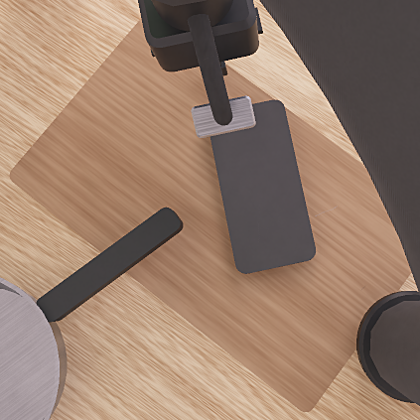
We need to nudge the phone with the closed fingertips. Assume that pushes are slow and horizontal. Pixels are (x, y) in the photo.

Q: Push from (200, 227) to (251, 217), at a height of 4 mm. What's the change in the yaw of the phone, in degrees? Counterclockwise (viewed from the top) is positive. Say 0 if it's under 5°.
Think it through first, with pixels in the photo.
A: In the photo, it goes mostly right.
The center of mass is at (260, 185).
The push's line passes below the center of mass.
Pushing right, below the center of mass, turns it counterclockwise.
Answer: 17
